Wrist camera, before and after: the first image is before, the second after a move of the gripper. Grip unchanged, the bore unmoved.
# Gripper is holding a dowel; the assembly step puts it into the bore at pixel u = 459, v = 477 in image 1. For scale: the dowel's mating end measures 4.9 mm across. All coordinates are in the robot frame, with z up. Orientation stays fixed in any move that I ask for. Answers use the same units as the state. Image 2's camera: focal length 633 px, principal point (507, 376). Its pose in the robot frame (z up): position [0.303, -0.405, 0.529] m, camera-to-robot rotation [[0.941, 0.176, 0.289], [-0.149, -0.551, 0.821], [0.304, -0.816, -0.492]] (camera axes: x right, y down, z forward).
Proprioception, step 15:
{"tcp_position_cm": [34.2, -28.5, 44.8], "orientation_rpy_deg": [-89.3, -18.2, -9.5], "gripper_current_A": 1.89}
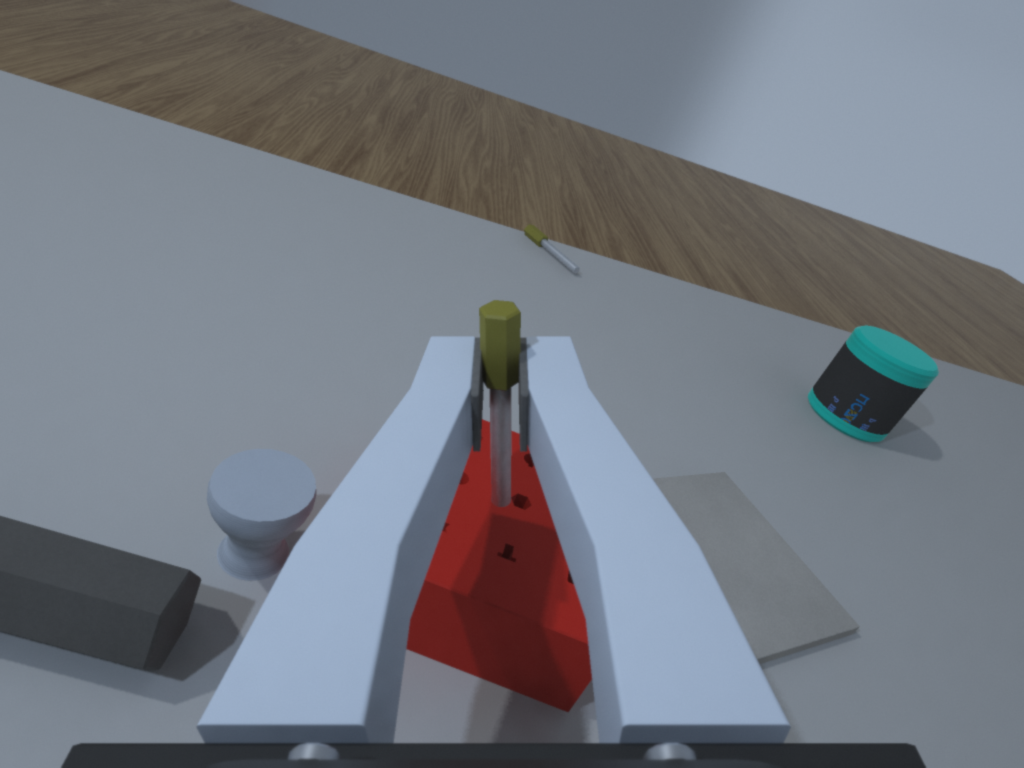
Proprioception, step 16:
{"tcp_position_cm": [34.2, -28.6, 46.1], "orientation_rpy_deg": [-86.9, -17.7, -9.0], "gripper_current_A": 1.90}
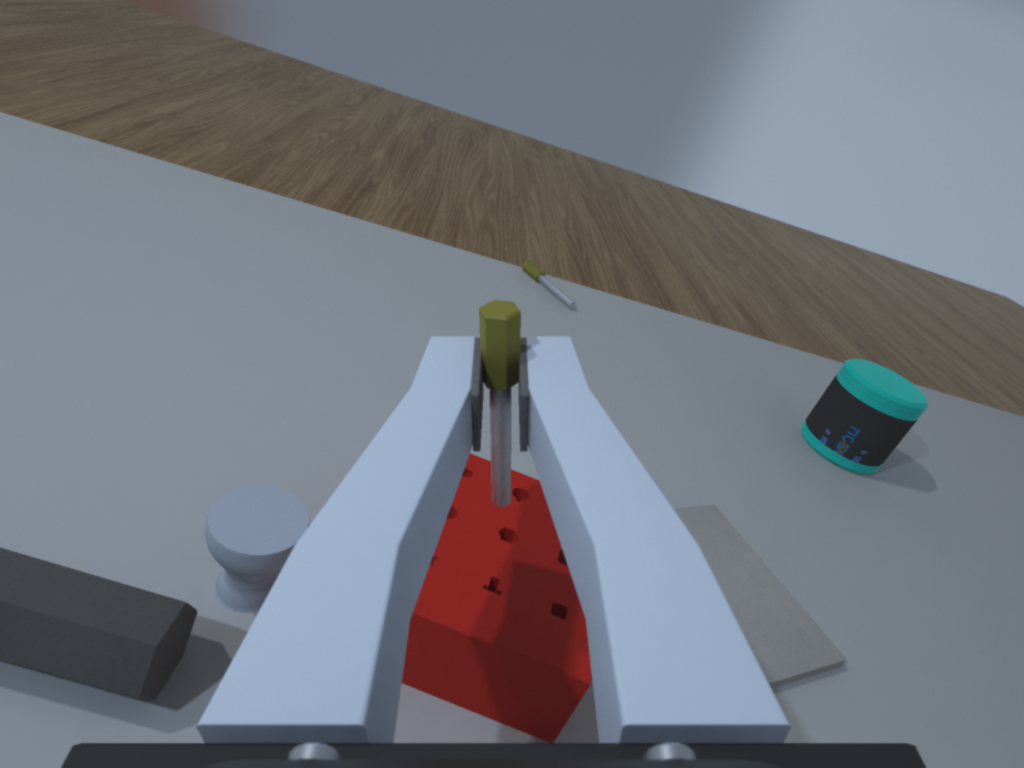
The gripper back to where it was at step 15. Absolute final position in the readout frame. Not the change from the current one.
[34.2, -28.5, 44.8]
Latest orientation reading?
[-86.9, -17.7, -9.0]
